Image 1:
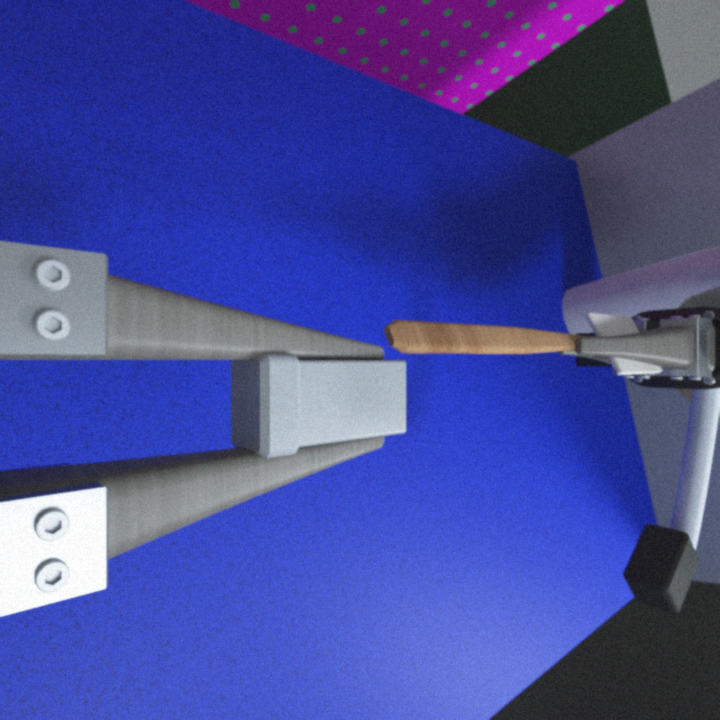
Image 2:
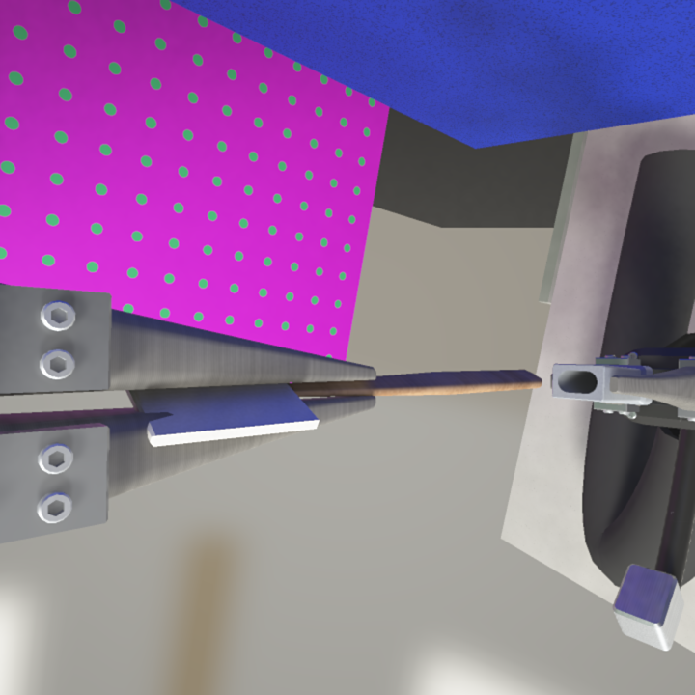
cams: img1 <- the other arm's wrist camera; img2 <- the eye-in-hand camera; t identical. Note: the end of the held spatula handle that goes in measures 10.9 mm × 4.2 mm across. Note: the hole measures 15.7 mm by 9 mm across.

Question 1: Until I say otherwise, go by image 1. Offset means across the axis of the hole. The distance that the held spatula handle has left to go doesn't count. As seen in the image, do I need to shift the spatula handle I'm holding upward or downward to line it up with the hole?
downward

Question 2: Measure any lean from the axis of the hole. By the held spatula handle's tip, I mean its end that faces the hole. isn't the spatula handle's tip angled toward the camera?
no

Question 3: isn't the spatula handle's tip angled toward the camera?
no
